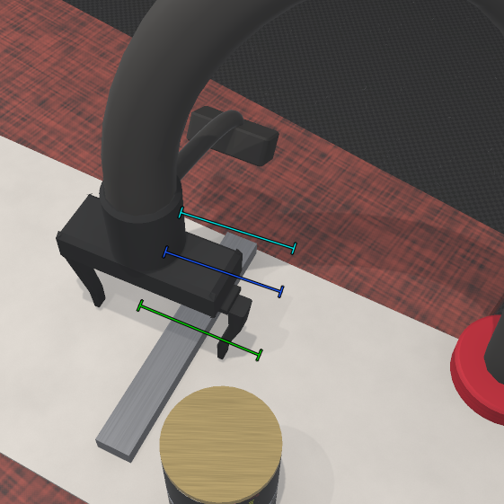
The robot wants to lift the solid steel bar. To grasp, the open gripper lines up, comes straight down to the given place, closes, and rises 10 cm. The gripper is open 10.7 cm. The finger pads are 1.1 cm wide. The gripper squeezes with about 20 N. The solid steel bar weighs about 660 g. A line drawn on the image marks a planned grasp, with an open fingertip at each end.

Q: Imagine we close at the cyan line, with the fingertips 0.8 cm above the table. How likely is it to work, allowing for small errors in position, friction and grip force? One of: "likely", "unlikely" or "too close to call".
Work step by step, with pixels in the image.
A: Open fingertips: (180, 212) and (293, 248)
Way in: clear.
Between the pads: nothing. They close 0.3 cm to the side of it.
Answer: unlikely
